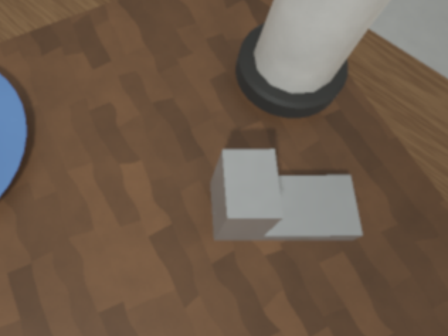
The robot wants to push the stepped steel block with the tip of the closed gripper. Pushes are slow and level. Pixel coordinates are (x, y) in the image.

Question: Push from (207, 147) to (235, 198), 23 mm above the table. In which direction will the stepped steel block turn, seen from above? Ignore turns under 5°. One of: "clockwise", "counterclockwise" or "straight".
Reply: counterclockwise
